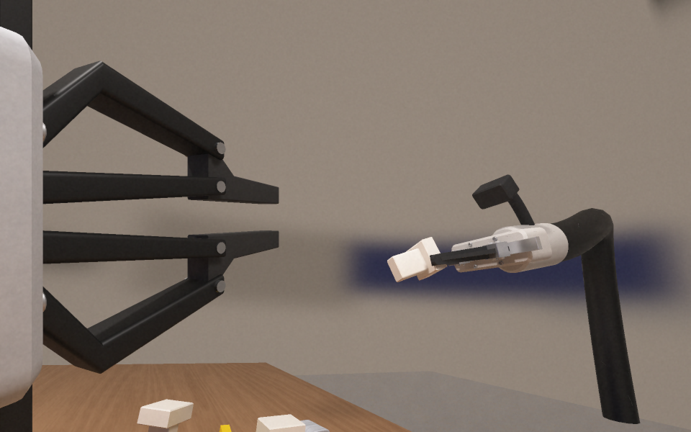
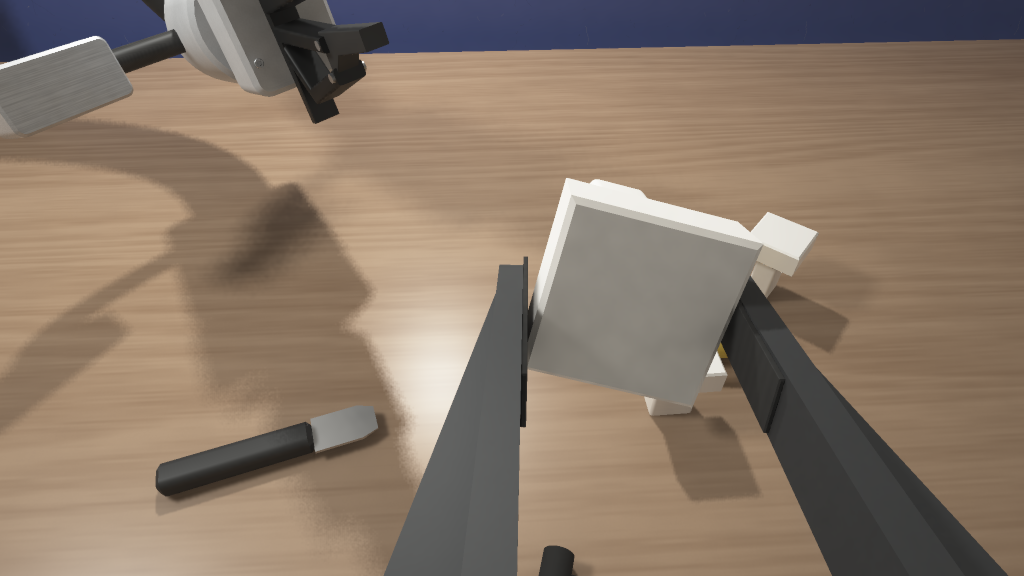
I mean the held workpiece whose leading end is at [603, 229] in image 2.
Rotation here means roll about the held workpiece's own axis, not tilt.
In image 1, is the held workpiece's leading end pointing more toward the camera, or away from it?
toward
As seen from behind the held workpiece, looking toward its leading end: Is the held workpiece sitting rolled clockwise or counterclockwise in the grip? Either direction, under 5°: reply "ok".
clockwise
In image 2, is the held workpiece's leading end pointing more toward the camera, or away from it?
away
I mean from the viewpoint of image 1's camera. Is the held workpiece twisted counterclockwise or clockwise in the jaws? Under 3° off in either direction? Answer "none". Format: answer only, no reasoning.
counterclockwise
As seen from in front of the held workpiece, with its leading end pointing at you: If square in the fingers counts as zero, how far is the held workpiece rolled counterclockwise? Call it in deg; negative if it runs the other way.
14
